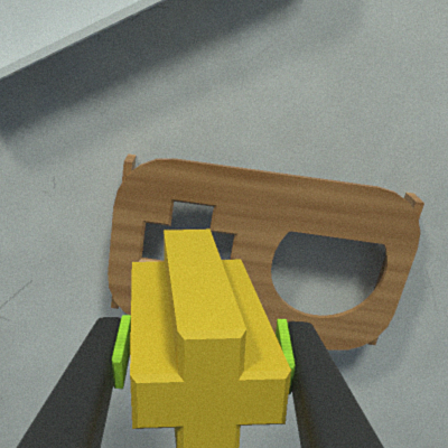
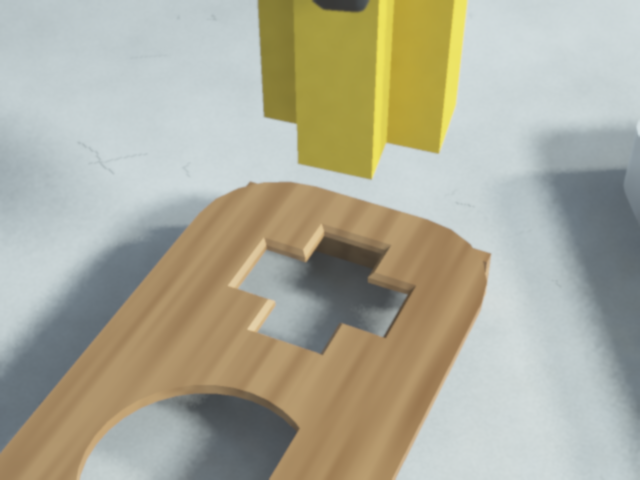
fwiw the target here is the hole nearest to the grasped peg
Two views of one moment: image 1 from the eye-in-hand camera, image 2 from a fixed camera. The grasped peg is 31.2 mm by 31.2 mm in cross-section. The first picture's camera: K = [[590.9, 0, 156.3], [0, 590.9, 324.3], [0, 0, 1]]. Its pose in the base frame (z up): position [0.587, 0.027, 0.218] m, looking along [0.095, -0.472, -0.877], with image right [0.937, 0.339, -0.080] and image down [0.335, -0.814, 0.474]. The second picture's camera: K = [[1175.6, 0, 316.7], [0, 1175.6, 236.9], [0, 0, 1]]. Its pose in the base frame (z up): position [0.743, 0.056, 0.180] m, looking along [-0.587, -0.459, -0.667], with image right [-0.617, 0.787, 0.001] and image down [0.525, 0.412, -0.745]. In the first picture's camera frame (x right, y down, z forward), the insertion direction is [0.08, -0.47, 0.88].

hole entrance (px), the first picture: (187, 248)
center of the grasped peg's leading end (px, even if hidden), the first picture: (186, 280)
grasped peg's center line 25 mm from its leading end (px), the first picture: (193, 317)
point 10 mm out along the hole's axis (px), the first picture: (186, 258)
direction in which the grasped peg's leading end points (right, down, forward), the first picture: [-0.03, -0.45, 0.89]
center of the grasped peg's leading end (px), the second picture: (360, 116)
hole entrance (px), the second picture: (322, 285)
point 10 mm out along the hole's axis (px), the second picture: (322, 249)
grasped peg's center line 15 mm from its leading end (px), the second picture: (362, 49)
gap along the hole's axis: 44 mm
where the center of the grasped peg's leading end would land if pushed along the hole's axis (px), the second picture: (354, 296)
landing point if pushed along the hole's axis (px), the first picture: (190, 229)
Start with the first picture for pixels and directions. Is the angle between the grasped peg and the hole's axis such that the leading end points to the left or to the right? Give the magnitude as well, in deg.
6.3° left
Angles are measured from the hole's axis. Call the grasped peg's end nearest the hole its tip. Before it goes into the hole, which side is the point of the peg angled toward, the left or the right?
It's angled toward the left.
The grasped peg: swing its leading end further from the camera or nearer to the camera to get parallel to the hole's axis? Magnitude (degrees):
2.1° nearer
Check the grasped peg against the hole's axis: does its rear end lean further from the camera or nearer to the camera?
nearer
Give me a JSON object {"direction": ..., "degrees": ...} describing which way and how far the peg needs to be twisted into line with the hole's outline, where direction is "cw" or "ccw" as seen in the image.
{"direction": "cw", "degrees": 7.6}
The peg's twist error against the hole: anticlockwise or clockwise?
The twist error is anticlockwise.
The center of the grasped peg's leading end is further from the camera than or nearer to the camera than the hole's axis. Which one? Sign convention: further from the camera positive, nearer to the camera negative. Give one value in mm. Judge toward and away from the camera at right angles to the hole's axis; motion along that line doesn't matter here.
-7
